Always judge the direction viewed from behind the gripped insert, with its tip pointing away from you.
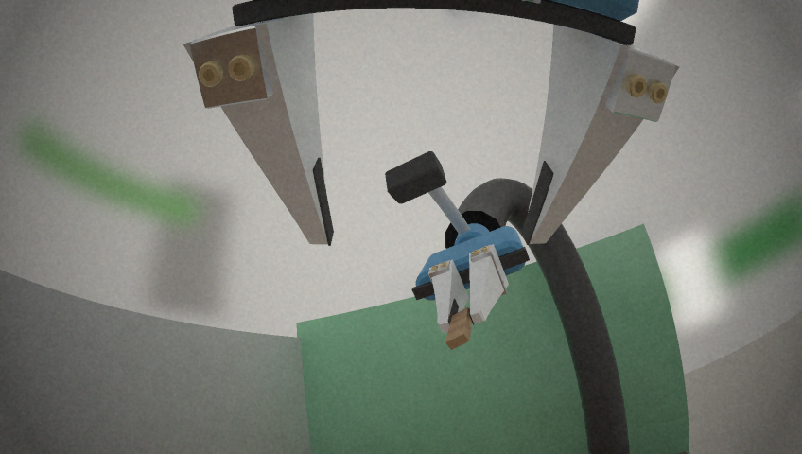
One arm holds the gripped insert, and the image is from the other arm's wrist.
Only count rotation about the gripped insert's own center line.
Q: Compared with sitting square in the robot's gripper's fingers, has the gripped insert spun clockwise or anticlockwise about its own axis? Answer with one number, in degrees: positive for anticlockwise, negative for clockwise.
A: -11
